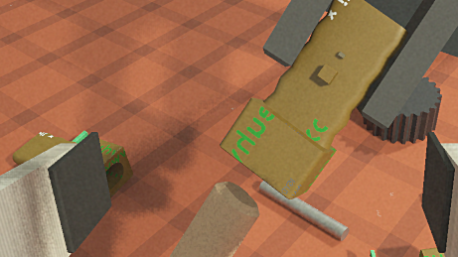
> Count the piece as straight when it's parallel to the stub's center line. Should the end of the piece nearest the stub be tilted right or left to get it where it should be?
right
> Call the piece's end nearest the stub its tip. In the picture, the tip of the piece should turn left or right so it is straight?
right
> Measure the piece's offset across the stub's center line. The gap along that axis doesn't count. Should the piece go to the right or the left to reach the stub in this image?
The left
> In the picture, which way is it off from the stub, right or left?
right
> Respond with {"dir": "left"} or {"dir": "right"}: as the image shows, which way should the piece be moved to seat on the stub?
{"dir": "left"}
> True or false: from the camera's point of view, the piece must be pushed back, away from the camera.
False
